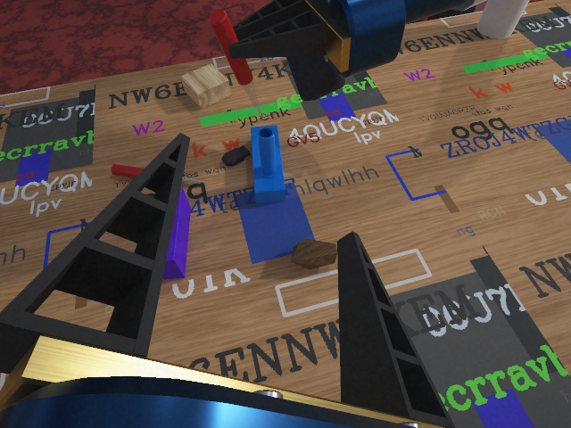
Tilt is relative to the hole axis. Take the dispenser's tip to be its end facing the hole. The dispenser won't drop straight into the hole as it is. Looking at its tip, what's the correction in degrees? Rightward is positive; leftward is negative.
-13°
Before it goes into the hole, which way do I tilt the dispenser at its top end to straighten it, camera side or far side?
Far side
